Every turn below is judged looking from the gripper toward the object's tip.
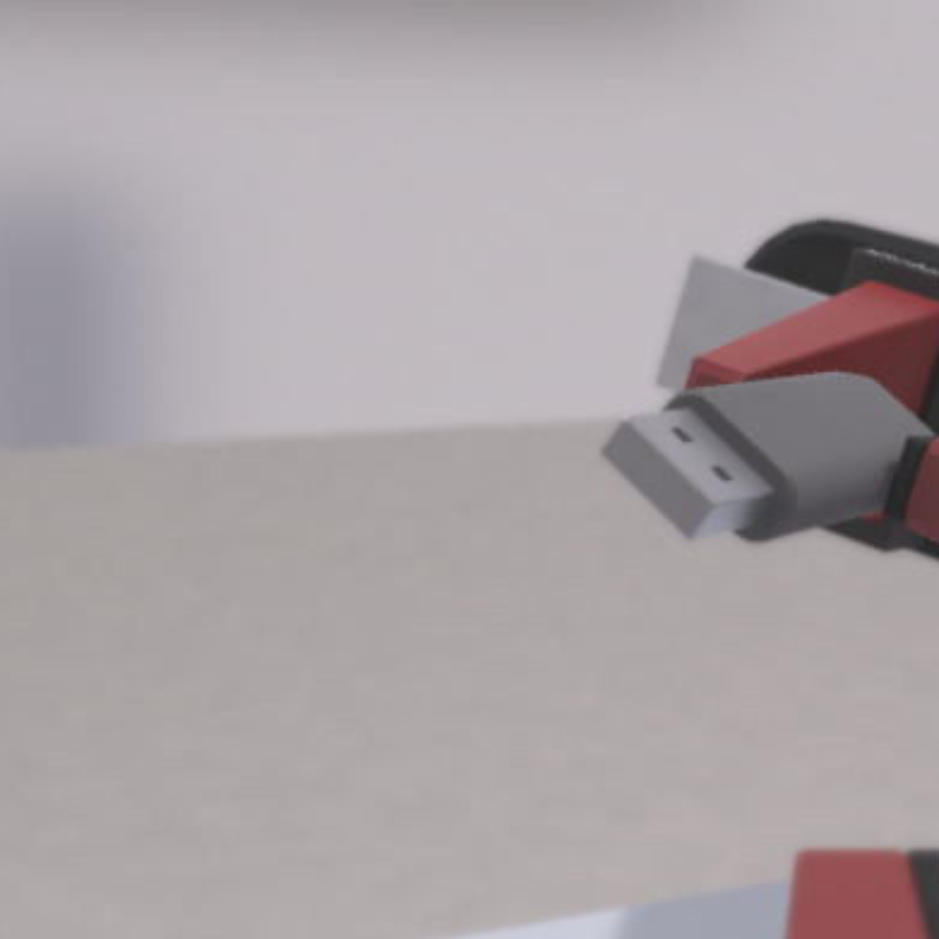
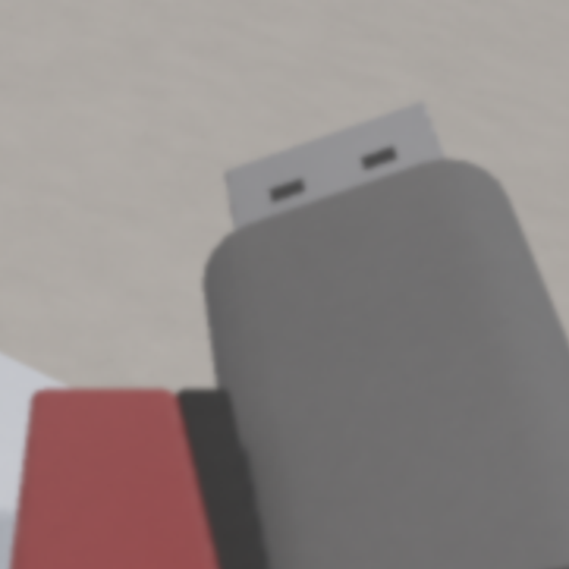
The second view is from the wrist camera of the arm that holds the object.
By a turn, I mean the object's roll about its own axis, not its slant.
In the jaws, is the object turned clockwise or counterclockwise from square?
Counterclockwise

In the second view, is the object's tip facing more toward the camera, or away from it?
Away
